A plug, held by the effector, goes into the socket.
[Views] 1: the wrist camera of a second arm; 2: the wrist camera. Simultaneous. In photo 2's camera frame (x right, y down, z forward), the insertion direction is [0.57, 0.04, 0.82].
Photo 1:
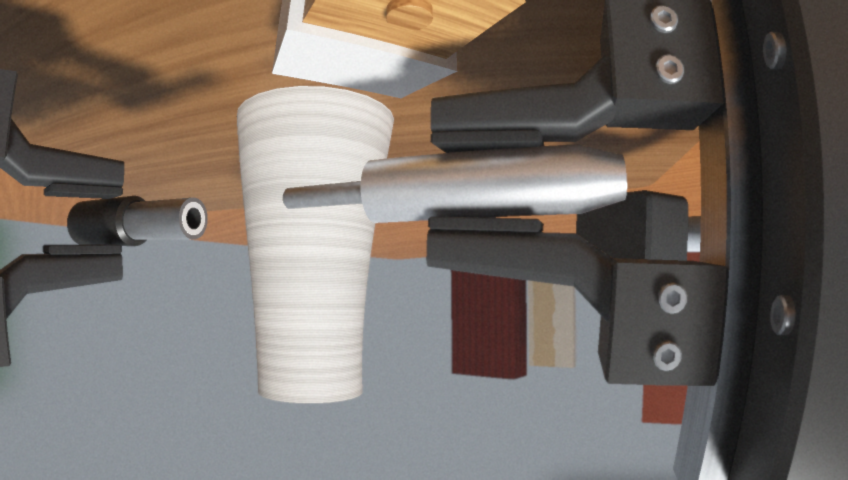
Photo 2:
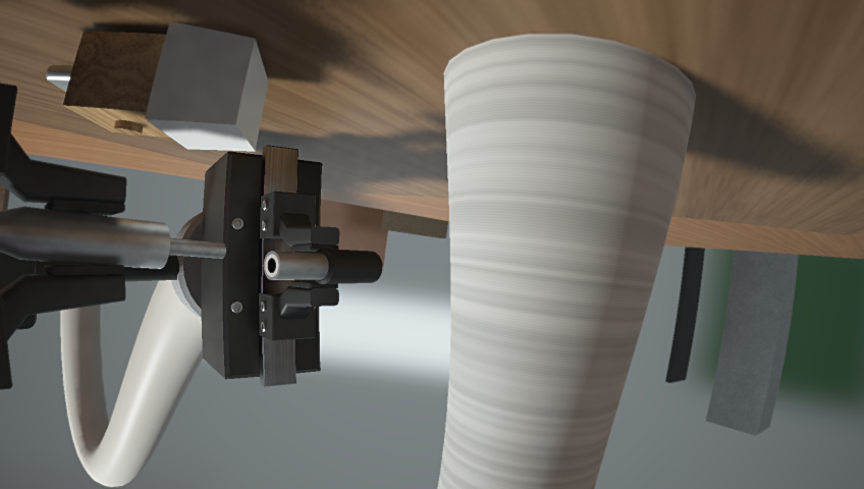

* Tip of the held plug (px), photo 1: (286, 198)
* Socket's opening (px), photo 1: (193, 218)
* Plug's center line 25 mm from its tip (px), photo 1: (412, 188)
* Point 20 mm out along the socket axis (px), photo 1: (272, 215)
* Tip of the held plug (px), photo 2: (224, 251)
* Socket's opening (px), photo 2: (271, 265)
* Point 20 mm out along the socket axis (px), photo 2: (212, 264)
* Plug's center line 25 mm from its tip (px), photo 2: (134, 243)
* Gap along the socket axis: 19.5 mm
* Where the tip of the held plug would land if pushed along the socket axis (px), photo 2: (282, 253)
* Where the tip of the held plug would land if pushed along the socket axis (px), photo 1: (211, 202)

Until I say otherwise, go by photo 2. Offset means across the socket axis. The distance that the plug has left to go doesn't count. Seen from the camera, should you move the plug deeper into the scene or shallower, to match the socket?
Deeper

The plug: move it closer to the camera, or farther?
Farther

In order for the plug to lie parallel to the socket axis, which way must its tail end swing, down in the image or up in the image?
Down

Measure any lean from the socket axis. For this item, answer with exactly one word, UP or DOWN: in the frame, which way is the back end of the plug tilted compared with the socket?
UP

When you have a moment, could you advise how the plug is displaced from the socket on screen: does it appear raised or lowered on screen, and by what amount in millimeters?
Raised, 3.5 mm

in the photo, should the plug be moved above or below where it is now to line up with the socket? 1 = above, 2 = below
2
